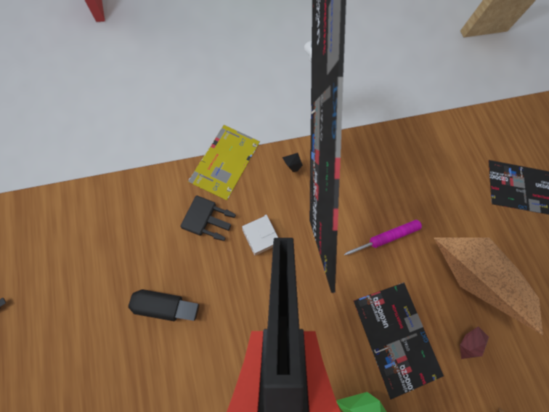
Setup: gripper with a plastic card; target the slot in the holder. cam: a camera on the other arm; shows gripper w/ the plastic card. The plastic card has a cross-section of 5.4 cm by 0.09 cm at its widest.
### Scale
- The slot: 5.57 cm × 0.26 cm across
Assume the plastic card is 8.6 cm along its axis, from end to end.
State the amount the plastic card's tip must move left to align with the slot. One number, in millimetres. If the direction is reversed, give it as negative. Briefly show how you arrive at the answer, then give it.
Leading end at (318, 246), slot at (283, 286)
Gap along the axis ≈ 7.4 mm
Pushed straight in, it lands at (317, 268)
Its miss has a component of 33.4 px right
Scale that way ≈ 3.49 px/mm
Offset = 33.4 / 3.49 = 9.6 mm
So: 9.6
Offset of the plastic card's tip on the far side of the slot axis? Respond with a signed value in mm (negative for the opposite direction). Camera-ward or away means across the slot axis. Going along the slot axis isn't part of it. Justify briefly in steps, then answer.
Leading end at (318, 246), slot at (283, 286)
Gap along the axis ≈ 7.4 mm
Pushed straight in, it lands at (317, 268)
Its miss has a component of 19.4 px farther from the camera
Scale that way ≈ 1.98 px/mm
Offset = 19.4 / 1.98 = 9.8 mm
So: 9.8
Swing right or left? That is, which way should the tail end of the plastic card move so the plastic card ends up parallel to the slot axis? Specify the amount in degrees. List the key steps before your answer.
Leading end at (318, 246)
50 mm back along its center line: (322, 56)
If it were straight, that would be at (328, 51)
The difference has a component of 4.4 px left
At about 4.24 px/mm, that's 4.4 / 4.24 = 1.0 mm
Its tail end leans asin(1.0 / 50) = 1° that way, so its leading end points right
So: 1 degree right
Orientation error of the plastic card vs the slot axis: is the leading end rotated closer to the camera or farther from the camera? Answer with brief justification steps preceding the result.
If it were straight, the plastic card would be seen about 62° from end-on
It's seen about 69° from end-on
Its tail end leans 69 - 62 = 7° farther from the camera, so its leading end points closer to the camera
So: closer
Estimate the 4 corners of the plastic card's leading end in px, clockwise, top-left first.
(309, 222), (312, 222), (334, 290), (329, 290)
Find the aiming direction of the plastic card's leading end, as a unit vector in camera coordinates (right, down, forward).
[0.01, 0.96, 0.26]
